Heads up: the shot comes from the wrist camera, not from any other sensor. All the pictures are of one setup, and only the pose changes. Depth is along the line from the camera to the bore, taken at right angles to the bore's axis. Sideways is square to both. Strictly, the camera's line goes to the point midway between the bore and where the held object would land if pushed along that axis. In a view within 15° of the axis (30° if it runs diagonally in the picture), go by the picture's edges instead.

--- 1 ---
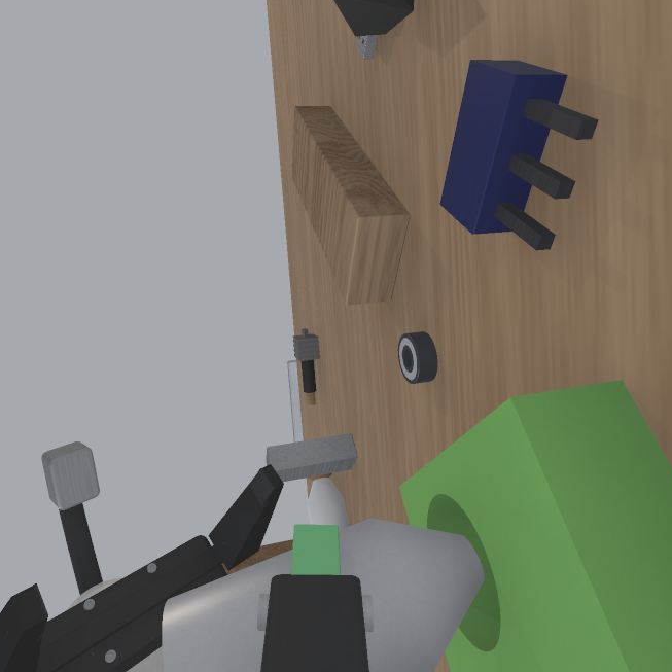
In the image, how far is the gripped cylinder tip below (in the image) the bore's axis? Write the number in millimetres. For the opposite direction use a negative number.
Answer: -1.4

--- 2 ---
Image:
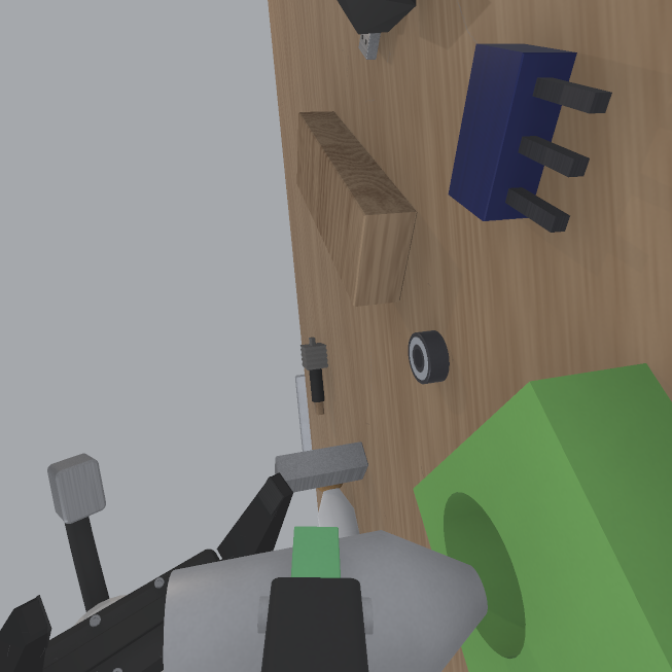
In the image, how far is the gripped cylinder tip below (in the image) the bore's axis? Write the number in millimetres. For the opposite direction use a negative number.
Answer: +3.7

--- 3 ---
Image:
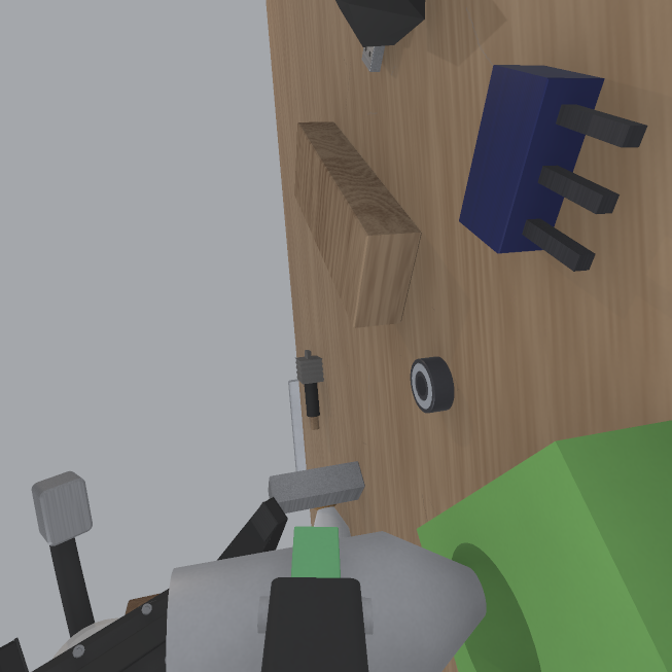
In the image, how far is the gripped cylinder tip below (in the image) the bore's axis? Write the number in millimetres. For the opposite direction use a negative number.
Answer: -7.4

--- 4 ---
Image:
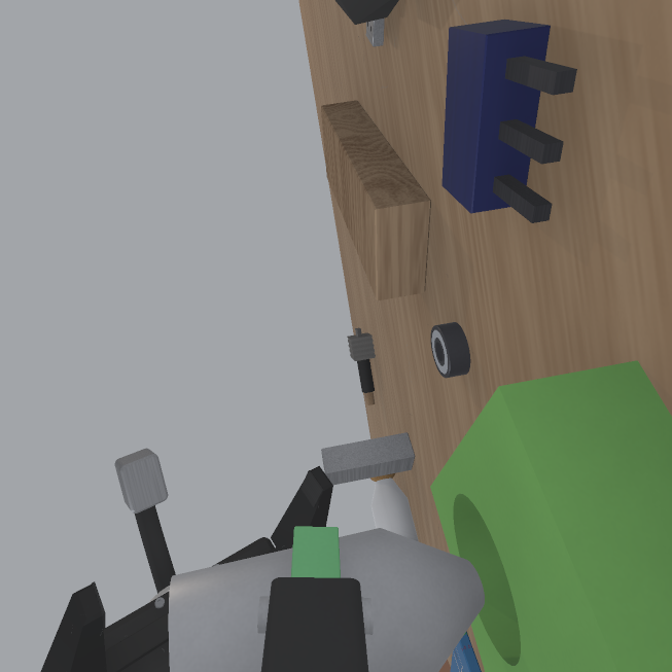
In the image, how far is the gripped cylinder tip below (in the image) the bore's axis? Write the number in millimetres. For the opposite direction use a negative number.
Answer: +1.5

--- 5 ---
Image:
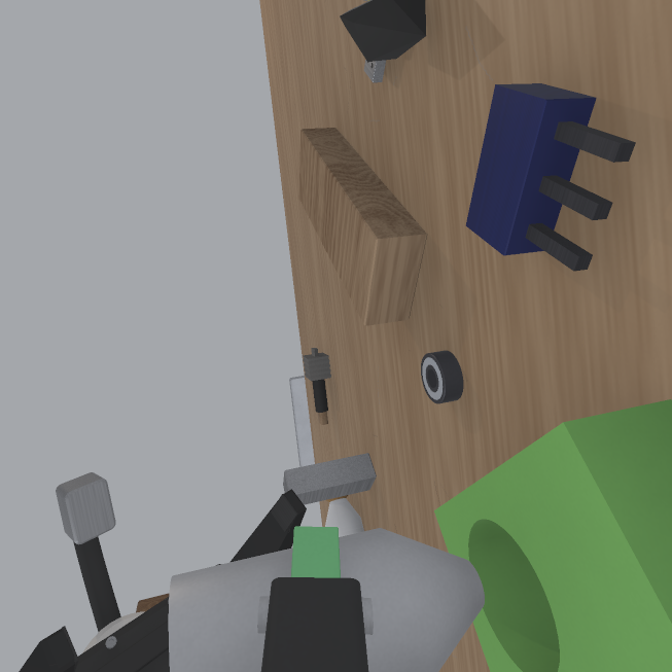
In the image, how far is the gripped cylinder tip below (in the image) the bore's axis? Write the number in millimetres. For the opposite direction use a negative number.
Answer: -4.3

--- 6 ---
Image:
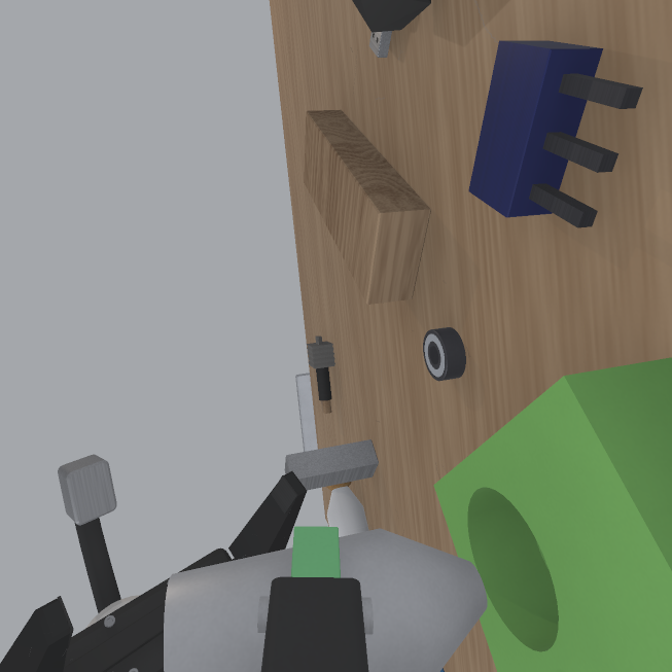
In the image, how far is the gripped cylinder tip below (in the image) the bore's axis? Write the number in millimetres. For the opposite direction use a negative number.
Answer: +2.5

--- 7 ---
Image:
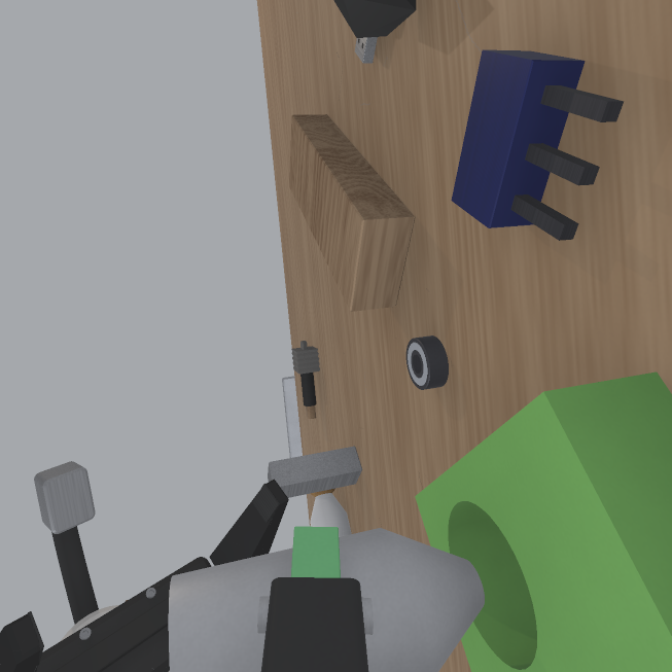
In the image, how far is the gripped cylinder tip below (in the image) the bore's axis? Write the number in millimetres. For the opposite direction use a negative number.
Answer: 0.0

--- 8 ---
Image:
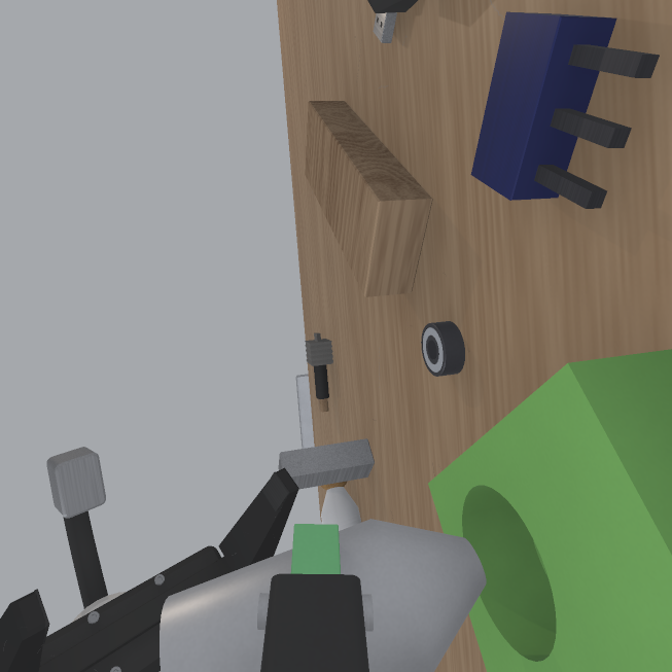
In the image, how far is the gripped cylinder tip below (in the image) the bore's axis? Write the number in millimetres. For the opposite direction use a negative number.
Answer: -2.3
